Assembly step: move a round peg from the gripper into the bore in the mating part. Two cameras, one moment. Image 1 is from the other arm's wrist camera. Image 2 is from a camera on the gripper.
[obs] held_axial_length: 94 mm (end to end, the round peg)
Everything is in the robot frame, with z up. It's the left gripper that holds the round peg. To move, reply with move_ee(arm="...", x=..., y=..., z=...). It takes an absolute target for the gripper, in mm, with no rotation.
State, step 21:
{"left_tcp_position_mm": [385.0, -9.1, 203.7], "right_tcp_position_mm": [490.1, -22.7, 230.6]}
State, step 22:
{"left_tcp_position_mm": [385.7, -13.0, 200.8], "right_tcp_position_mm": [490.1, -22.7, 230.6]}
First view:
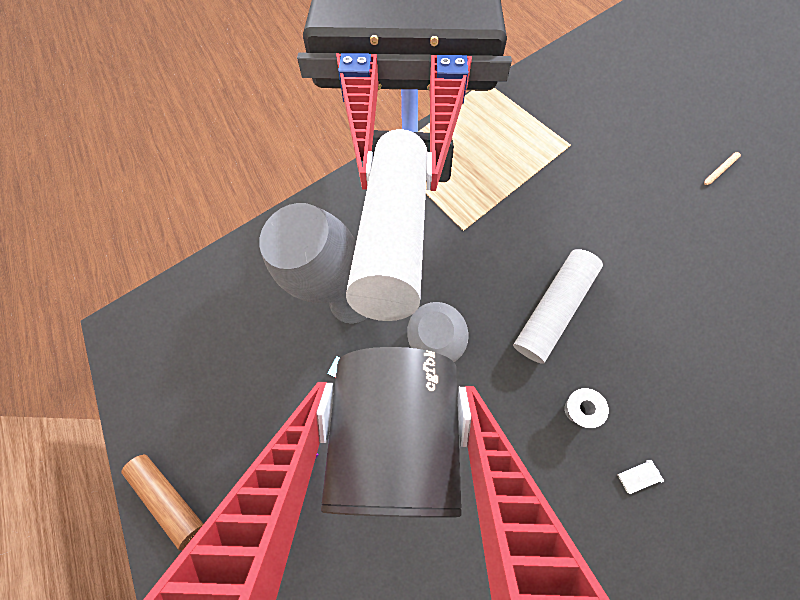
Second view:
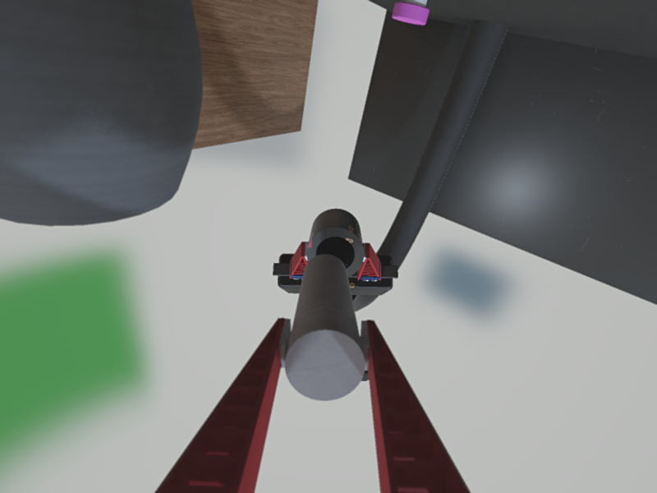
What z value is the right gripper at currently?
230.6 mm
